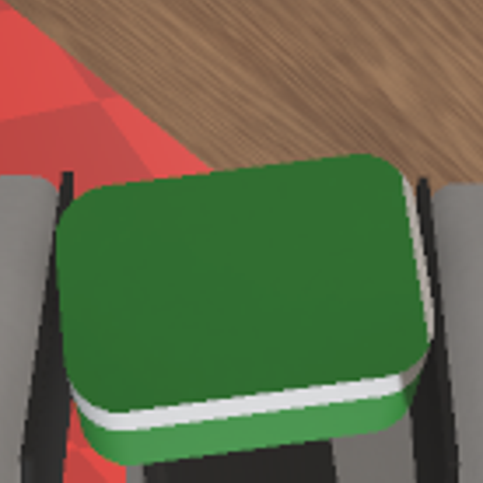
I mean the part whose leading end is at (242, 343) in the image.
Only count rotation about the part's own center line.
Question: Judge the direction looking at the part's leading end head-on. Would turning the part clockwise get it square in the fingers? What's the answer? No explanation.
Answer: No
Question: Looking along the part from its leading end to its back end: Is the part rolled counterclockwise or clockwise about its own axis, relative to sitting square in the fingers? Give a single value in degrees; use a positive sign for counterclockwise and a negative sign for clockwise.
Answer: -8
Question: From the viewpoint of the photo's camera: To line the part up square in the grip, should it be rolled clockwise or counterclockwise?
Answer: Clockwise
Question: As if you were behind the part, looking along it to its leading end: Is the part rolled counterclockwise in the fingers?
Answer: Yes
